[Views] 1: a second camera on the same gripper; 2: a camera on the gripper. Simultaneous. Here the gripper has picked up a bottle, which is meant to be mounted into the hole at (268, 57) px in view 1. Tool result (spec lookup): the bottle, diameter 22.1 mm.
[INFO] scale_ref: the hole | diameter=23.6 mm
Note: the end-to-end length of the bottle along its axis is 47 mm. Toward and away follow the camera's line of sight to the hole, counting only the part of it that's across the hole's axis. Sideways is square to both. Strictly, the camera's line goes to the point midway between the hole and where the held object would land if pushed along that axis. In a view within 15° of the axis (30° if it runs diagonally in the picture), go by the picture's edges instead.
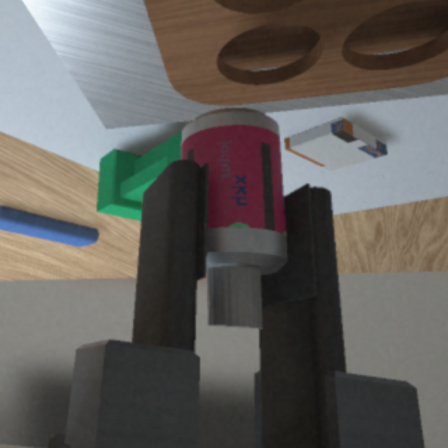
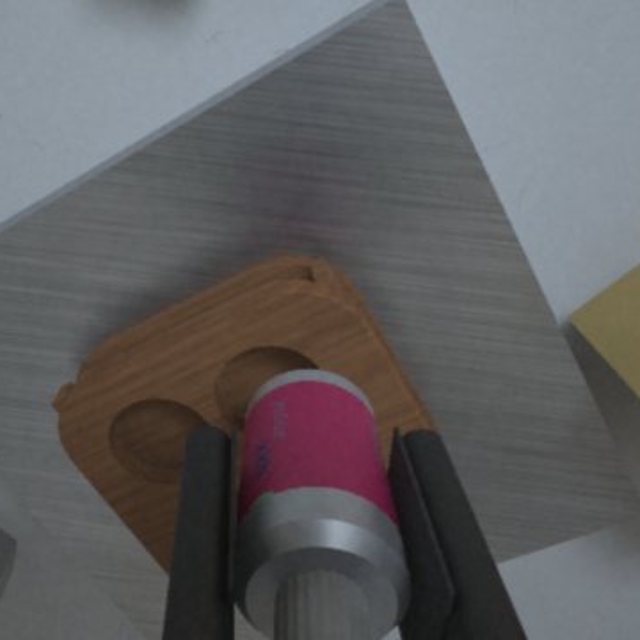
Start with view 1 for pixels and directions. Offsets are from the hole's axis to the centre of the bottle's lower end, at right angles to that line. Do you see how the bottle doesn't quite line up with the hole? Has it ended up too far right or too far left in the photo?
It's ended up too far left.
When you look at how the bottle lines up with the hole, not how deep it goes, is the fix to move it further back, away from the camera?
No
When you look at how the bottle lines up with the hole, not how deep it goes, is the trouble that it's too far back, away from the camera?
Yes
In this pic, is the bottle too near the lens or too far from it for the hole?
Too far
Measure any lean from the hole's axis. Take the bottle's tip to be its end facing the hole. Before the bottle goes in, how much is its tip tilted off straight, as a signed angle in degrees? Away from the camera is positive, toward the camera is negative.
-2°
